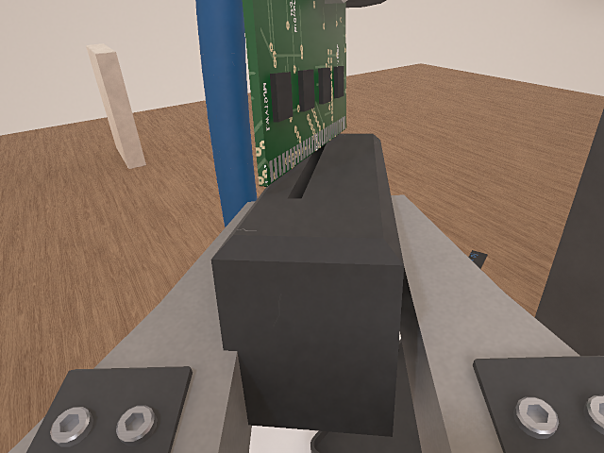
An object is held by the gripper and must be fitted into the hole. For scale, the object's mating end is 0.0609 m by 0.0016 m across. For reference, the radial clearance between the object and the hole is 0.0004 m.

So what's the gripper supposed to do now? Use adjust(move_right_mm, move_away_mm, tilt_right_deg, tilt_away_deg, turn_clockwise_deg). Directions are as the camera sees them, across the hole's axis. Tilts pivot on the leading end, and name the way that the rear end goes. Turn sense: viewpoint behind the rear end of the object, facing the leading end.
adjust(0.0, 0.0, 1, 0, -10)
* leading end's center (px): [315, 149]
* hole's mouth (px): [315, 157]
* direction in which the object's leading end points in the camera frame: [0.04, 0.92, 0.38]
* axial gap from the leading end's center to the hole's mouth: 1.8 mm
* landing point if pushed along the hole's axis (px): [315, 157]
